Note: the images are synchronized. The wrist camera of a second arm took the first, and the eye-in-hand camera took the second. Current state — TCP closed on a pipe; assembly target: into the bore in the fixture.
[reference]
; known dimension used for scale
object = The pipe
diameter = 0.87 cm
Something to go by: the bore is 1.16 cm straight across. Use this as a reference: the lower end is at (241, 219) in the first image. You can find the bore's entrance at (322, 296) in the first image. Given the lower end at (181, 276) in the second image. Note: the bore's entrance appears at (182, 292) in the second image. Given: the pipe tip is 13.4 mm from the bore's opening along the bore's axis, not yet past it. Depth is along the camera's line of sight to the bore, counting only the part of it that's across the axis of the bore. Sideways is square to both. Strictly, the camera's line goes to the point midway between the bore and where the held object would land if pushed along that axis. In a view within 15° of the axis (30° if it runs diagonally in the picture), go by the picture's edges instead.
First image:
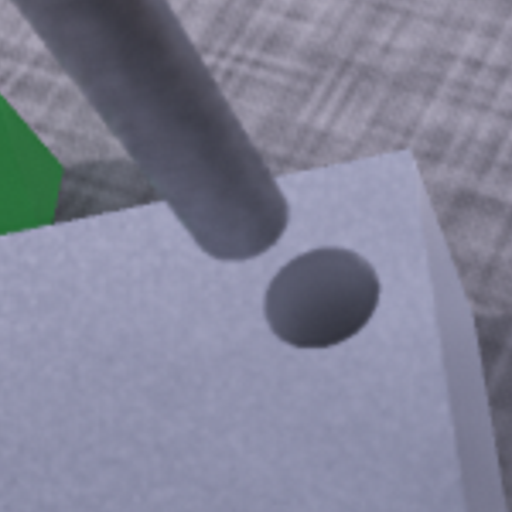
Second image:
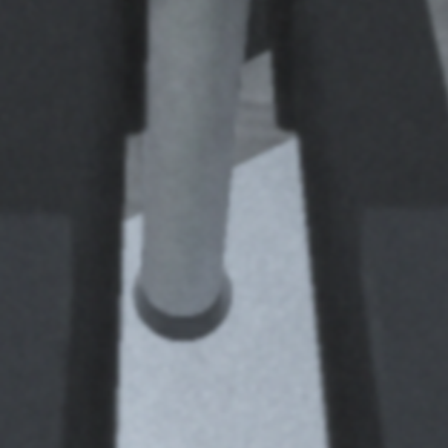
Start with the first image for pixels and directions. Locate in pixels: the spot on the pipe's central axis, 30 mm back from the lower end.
(104, 17)

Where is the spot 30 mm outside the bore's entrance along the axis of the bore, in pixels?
(221, 120)

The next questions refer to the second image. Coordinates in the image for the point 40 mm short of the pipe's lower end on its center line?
(192, 84)

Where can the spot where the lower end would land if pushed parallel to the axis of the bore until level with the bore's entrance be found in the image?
(183, 326)

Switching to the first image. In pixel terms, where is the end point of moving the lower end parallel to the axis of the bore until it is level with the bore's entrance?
(284, 289)

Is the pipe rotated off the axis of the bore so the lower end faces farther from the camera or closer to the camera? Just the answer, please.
Farther

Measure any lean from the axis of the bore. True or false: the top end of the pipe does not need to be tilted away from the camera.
False

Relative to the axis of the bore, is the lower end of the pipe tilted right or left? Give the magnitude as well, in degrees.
Right, 1°

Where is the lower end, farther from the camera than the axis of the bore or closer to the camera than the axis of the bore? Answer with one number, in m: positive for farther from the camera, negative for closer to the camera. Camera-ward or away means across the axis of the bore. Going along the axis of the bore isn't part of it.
0.0029

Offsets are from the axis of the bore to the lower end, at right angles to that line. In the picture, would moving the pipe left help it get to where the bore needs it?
No
